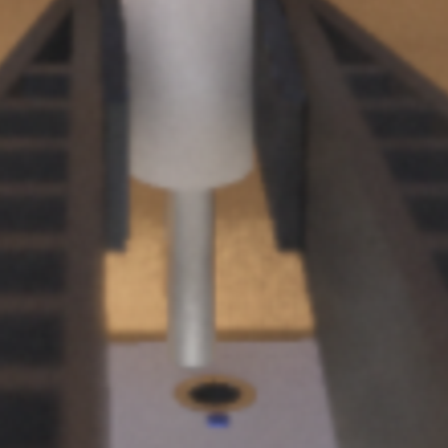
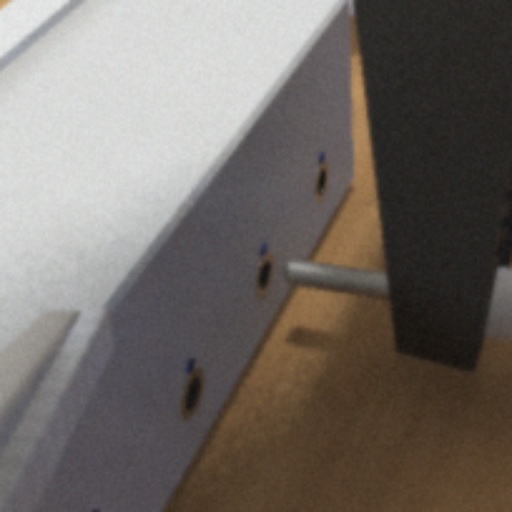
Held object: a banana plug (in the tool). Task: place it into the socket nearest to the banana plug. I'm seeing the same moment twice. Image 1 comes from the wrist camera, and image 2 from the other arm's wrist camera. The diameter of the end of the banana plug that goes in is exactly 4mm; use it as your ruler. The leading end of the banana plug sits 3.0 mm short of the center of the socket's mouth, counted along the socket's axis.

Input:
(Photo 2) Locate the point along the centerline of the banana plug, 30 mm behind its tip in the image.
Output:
(481, 300)
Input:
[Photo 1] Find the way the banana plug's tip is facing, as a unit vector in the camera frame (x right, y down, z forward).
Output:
[0.03, 0.94, 0.35]
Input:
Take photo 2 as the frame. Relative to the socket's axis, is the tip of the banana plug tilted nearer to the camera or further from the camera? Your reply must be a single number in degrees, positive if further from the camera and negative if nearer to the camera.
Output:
1.4
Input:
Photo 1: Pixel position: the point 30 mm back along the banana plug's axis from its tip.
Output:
(187, 22)
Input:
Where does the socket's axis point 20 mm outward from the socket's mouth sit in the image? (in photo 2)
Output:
(391, 301)
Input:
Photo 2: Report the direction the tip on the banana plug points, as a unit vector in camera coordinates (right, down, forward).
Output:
[-0.97, -0.09, 0.24]
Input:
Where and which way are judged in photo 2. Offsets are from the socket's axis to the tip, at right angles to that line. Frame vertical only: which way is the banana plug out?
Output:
Toward the top
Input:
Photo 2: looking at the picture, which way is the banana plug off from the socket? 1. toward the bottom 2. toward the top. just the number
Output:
2
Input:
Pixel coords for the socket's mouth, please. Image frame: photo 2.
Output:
(264, 275)
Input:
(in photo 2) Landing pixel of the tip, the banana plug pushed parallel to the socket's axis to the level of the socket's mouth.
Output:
(269, 267)
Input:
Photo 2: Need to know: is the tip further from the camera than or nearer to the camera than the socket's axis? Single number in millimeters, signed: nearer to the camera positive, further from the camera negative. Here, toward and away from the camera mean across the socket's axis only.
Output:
-1.4
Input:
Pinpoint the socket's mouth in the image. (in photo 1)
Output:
(214, 394)
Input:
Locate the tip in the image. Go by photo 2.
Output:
(288, 271)
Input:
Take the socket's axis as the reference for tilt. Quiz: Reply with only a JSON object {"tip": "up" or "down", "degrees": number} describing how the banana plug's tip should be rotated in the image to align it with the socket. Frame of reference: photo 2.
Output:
{"tip": "up", "degrees": 2.7}
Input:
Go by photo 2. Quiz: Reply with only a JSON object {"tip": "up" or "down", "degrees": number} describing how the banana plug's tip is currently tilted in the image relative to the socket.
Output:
{"tip": "down", "degrees": 2.7}
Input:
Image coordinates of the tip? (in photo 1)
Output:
(192, 361)
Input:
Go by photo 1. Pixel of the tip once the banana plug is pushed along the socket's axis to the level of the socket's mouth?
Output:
(192, 394)
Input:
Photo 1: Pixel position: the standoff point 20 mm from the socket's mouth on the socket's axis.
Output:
(215, 169)
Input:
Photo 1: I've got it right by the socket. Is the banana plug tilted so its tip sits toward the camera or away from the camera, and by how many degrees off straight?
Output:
Tip away from the camera, 3.0°
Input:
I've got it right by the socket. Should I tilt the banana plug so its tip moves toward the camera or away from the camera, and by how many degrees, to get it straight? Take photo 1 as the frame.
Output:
Tip toward the camera, 3.0°
